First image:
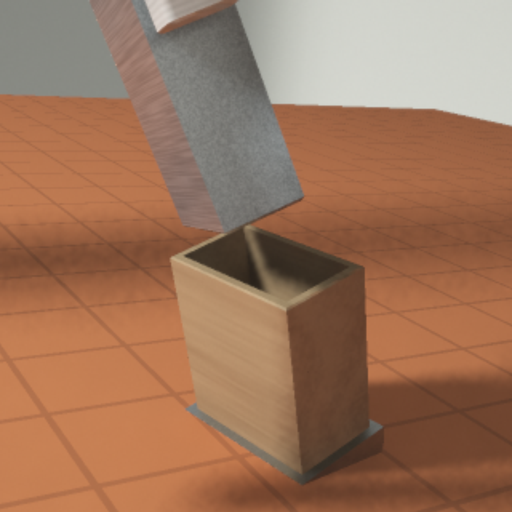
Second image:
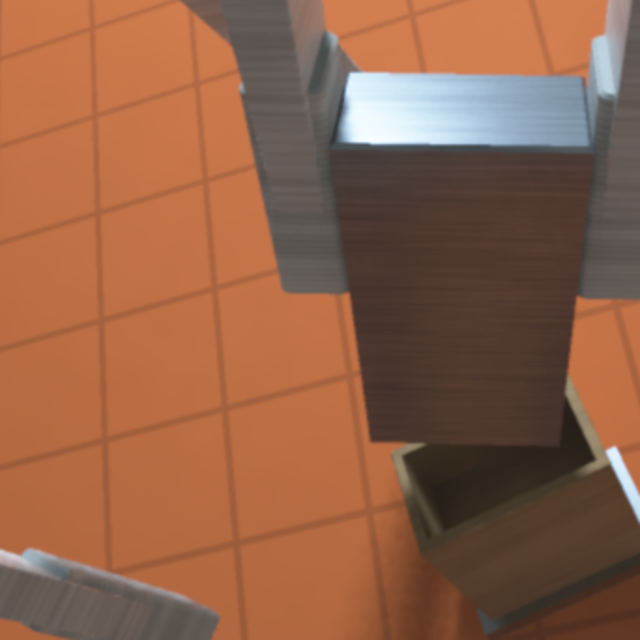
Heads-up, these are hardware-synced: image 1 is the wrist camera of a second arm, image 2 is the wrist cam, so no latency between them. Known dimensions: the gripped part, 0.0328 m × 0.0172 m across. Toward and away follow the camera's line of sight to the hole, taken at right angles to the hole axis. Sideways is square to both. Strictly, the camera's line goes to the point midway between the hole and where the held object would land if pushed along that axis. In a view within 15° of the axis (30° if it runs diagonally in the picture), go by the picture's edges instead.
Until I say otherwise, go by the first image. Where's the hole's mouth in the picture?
(263, 261)

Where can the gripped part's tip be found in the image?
(239, 214)

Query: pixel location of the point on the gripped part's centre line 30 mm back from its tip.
(183, 70)

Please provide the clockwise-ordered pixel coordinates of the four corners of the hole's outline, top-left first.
(182, 255), (243, 226), (350, 266), (286, 302)

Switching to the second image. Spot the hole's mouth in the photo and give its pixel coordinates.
(495, 457)

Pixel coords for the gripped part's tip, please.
(466, 406)

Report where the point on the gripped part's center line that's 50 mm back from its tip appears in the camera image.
(464, 190)

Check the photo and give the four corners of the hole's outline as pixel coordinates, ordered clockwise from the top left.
(401, 455), (559, 380), (596, 460), (426, 539)

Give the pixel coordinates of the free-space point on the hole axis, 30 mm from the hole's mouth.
(440, 381)

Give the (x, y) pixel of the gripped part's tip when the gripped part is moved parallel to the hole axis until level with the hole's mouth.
(487, 436)

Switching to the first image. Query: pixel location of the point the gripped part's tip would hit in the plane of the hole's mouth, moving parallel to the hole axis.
(246, 269)

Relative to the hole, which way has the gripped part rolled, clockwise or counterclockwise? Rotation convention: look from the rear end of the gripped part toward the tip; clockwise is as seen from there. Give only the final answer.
clockwise

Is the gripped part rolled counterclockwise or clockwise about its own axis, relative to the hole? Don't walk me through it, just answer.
clockwise

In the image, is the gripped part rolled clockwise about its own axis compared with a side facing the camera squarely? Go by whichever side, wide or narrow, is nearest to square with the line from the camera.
no

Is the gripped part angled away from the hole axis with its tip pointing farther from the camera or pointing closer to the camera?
closer

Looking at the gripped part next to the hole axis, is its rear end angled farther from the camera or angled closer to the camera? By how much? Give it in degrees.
farther, 14°

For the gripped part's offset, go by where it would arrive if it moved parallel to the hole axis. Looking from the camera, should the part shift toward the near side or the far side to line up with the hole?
Far side

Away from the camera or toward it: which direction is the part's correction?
Away from the camera.

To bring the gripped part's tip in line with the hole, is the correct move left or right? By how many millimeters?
right, 3.8 mm

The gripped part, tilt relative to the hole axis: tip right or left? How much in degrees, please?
right, 15°

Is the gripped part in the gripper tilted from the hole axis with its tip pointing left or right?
right
